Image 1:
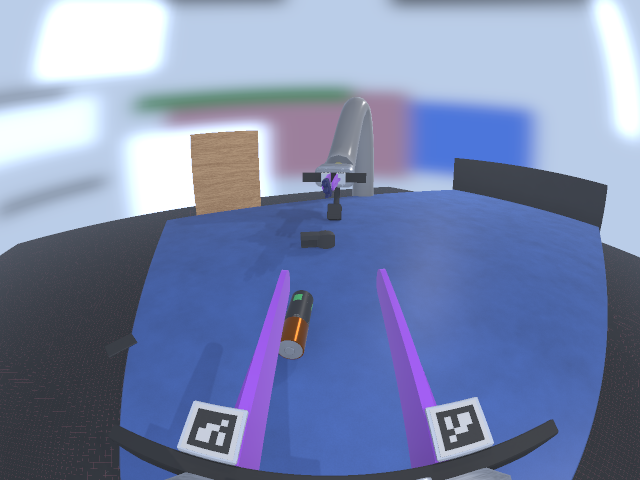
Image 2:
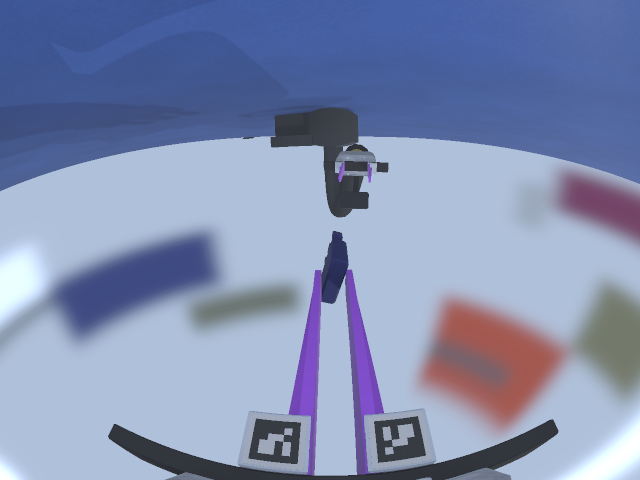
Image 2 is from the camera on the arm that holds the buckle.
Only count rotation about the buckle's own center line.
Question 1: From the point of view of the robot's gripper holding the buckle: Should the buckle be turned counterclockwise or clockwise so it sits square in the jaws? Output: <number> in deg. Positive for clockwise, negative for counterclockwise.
-15

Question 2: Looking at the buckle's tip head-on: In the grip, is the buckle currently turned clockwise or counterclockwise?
counterclockwise

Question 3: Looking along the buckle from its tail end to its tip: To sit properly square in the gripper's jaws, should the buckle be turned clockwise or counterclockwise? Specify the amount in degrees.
counterclockwise, 15°

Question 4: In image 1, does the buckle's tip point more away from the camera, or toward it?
toward

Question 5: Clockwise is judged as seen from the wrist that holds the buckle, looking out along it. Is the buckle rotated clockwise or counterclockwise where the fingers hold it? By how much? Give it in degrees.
clockwise, 15°
